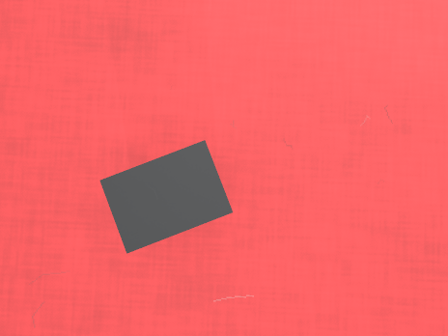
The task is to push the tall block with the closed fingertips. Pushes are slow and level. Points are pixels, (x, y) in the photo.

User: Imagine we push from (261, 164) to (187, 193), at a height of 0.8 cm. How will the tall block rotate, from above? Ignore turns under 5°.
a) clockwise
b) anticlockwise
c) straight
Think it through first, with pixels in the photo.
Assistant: In the photo, it goes mostly left.
The center of mass is at (173, 196).
The push's line passes through the center of mass.
Pushing left, through the center of mass, slides it with almost no turn.
Answer: c
